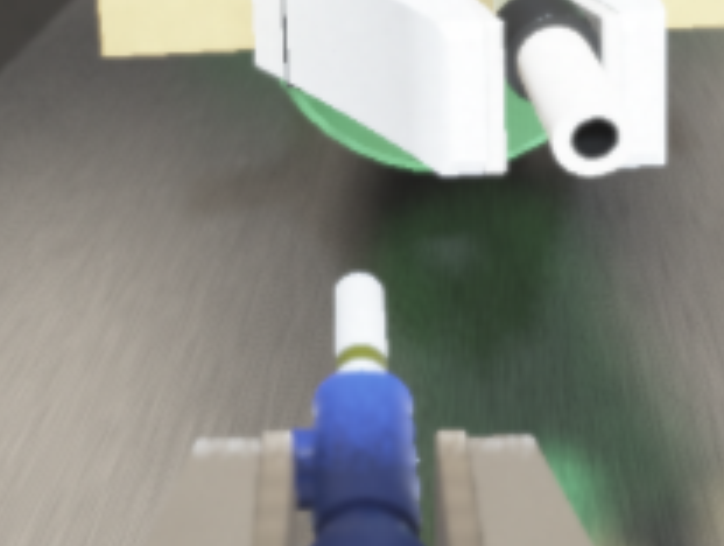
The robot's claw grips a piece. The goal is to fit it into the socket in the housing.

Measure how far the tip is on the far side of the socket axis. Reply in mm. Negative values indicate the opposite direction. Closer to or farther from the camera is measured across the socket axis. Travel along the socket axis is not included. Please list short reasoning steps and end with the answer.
Tip at (359, 292), socket at (595, 138)
Gap along the axis ≈ 0.3 mm
Pushed straight in, it lands at (358, 290)
Its miss has a component of 85.8 px farther from the camera
Scale that way ≈ 8.75 px/mm
Offset = 85.8 / 8.75 = 9.8 mm
Final answer: 9.8
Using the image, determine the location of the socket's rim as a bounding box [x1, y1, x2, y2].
[569, 115, 621, 161]
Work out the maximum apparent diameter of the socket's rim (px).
53
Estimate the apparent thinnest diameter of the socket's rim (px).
44
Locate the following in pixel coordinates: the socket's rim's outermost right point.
(620, 131)
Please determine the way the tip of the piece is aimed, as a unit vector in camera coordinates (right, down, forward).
[0.04, -0.39, 0.92]
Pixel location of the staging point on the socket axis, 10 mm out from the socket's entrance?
(627, 198)
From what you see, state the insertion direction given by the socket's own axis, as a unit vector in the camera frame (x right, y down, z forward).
[-0.01, -0.39, 0.92]
